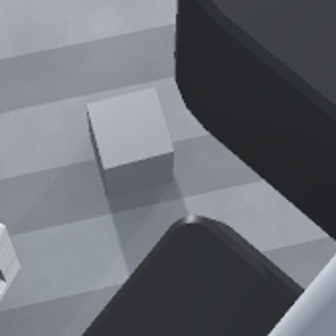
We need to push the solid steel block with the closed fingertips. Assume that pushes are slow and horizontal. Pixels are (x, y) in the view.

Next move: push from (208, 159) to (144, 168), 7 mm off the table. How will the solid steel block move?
It slides, and turns clockwise by about 40° (seen from above).

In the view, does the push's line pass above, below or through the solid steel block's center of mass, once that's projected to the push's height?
Below it

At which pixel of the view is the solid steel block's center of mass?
(130, 143)

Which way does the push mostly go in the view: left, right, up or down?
left
